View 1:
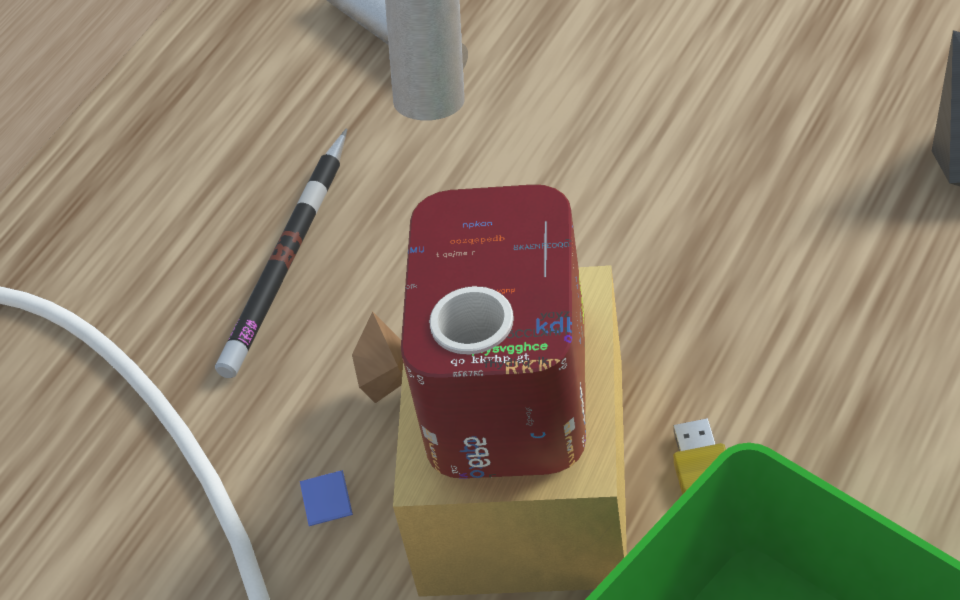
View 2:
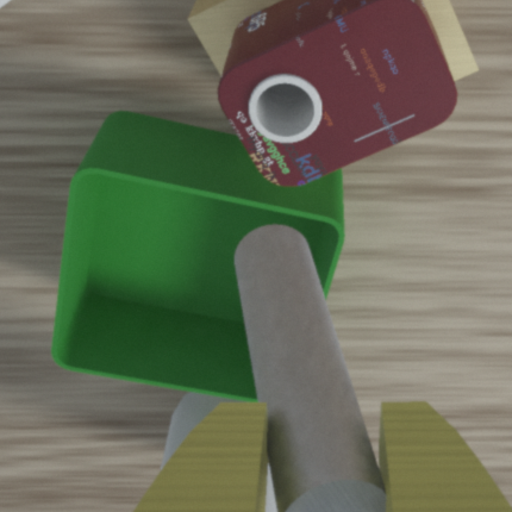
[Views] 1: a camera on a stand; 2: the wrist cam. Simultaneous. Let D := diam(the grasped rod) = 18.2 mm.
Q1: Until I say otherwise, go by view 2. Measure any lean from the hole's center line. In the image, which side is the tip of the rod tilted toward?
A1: Left
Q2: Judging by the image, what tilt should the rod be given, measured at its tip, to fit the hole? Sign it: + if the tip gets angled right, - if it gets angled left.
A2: 11°
